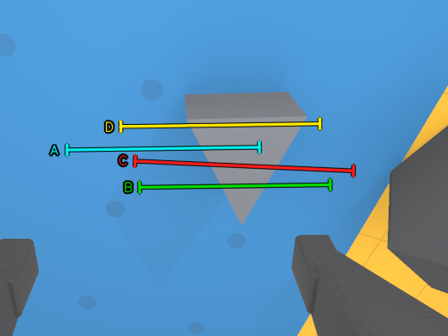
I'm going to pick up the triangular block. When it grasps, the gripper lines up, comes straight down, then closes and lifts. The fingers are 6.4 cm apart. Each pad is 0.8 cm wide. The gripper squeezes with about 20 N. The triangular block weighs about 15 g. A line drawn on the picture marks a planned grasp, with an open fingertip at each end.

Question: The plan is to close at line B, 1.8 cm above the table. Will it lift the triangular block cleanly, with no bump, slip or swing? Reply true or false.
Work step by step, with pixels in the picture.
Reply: Open fingertips: (139, 187) and (330, 184)
Way in: clear.
The fingers overlap it by 0.6 cm from their tips.
Width at the pads: 1.4 cm
Once gripped, the pads press on it about 25° from head-on.
Weight: about 15 g
Center of mass: (239, 141), 1.4 cm horizontally from the middle of where it's gripped
The pads can hold that.
Answer: true
